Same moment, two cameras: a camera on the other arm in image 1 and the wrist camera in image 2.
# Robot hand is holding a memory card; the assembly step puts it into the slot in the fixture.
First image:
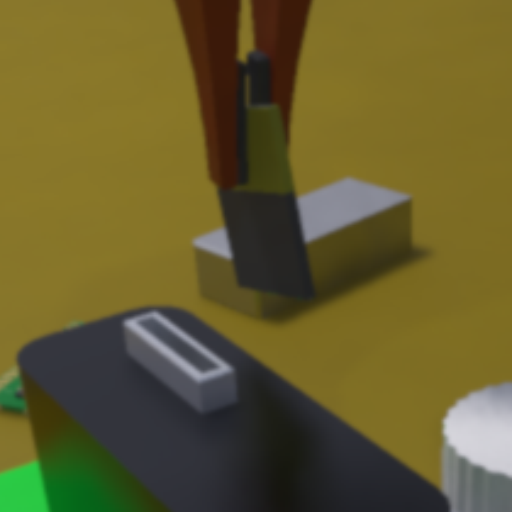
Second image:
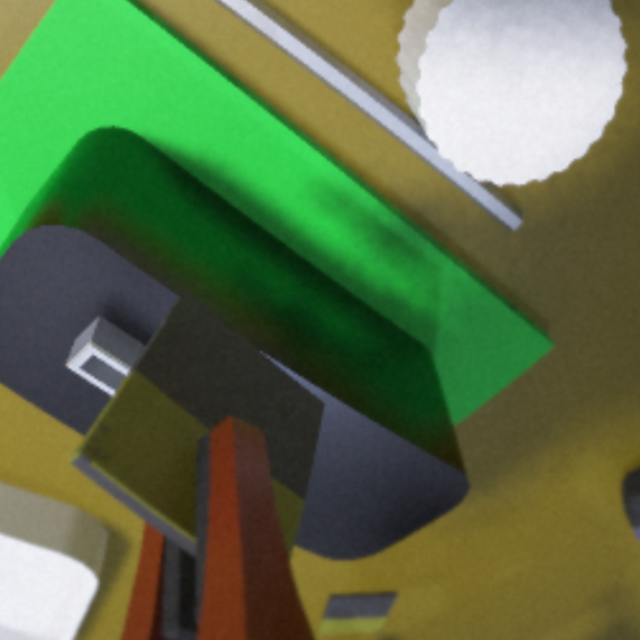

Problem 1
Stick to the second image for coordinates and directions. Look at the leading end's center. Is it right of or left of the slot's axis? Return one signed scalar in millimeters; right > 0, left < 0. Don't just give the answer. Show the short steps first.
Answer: Leading end at (252, 352), slot at (157, 406)
Gap along the axis ≈ 4.2 mm
Pushed straight in, it lands at (253, 332)
Its miss has a component of 86.1 px right
Scale that way ≈ 7.14 px/mm
Offset = 86.1 / 7.14 = 12.1 mm
Answer: 12.1
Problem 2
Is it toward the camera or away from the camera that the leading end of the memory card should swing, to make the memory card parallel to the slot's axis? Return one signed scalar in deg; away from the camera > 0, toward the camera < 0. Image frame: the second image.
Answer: -6
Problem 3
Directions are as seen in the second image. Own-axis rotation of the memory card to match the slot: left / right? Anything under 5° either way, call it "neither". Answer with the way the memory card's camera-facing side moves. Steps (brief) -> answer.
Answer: Across its leading end, its midline runs from (181, 293) to (319, 406)
Matched to the slot, that would run from (183, 292) to (318, 407)
So it's rolled about 1° left
Answer: neither
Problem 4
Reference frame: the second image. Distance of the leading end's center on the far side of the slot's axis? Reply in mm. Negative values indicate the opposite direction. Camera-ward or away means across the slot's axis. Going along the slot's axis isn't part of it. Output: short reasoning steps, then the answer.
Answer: The second image: leading end at (252, 352), slot at (157, 406)
The first image: leading end at (275, 292), slot at (176, 343)
Let g be the gap along the axis, d the offset away from the second image's camera, and s the offset to the right in the second image
s ≈ 12.1 mm
In the second image it looks -8.9 mm out along the axis: 0.73 g + 0.68 d - 0.06 s = -8.9
In the first image it looks 7.2 mm out along the axis: 0.9 g - 0.37 d - 0.22 s = 7.2
Solving: g = 4.2 mm, d = -16.5 mm
Answer: -16.5
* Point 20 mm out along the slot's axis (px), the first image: (162, 234)
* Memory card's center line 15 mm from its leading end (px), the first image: (258, 208)
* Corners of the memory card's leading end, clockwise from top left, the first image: (238, 287), (247, 284), (316, 297), (306, 301)
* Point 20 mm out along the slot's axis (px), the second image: (135, 513)
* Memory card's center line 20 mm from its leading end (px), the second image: (211, 454)
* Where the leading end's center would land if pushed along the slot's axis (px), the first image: (277, 313)
